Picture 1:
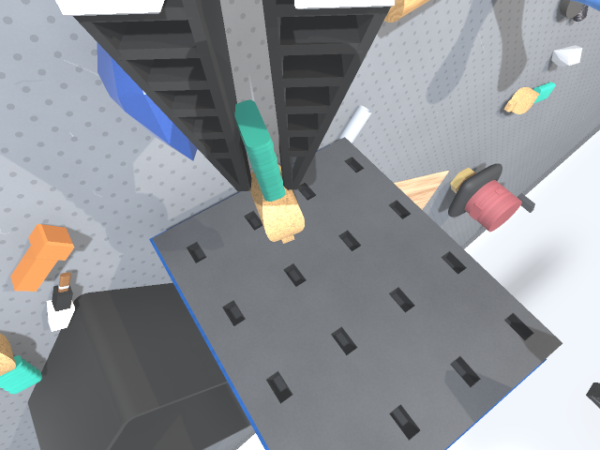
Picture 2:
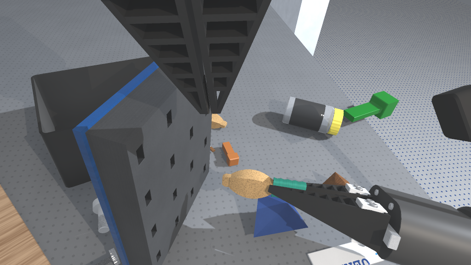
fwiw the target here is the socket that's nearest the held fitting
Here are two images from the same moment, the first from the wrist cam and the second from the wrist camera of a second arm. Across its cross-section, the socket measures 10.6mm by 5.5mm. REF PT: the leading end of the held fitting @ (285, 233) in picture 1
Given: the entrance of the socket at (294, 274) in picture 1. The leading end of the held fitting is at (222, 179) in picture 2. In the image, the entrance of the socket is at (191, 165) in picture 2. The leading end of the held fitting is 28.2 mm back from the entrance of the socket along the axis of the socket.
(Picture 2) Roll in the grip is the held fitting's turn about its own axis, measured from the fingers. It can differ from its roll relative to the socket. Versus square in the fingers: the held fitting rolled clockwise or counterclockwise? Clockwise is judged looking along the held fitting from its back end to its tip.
Counterclockwise
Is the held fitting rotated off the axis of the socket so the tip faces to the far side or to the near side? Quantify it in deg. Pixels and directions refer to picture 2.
Near side, 2 degrees
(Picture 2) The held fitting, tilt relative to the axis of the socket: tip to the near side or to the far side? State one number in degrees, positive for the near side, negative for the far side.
2
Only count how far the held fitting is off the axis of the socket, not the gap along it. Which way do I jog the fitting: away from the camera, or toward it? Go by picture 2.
toward
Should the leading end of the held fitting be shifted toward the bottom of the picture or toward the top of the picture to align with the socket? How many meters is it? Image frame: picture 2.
Up, 0.0036 m
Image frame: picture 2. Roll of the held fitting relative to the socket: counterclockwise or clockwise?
Clockwise
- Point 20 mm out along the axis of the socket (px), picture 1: (292, 253)
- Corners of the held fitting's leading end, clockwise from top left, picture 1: (278, 227), (286, 224), (292, 239), (284, 243)
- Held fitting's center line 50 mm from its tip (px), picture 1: (263, 163)
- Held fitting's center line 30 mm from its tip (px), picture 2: (257, 184)
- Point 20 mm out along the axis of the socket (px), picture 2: (214, 172)
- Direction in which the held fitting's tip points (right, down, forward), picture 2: [-0.99, -0.13, 0.10]
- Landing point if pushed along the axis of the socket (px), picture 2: (191, 170)
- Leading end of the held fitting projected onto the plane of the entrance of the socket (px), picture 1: (289, 266)
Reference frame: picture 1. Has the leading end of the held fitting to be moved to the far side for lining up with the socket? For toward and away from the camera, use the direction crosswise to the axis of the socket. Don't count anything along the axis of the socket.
No
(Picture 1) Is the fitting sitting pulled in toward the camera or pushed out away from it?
Pushed out away from the camera, 4.8 mm.
